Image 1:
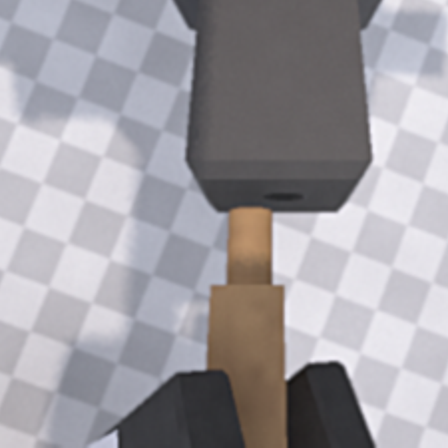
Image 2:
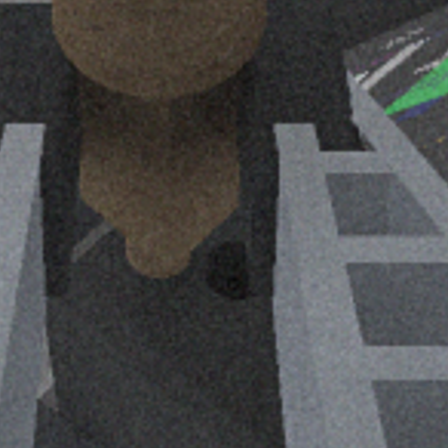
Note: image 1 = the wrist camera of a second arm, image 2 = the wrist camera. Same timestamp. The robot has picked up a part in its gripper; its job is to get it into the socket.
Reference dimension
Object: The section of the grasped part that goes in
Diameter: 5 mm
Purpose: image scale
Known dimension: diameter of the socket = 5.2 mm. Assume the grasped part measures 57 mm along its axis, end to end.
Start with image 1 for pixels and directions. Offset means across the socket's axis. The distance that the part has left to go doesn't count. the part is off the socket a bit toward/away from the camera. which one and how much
toward, 4.7 mm
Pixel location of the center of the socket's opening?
[284, 196]
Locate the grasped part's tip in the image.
[250, 211]
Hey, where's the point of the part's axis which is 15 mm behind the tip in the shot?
[247, 376]
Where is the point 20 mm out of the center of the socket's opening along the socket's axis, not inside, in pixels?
[286, 404]
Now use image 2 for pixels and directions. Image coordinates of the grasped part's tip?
[159, 250]
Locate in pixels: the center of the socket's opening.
[237, 269]
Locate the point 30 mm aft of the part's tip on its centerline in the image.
[158, 15]
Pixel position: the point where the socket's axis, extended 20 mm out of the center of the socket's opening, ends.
[250, 132]
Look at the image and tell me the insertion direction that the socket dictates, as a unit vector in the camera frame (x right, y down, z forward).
[0.00, 0.55, 0.84]
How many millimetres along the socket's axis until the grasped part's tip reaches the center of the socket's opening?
2.4 mm
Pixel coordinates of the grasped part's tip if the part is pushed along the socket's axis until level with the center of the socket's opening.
[159, 265]
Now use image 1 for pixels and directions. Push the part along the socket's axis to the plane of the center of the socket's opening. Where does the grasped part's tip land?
[251, 189]
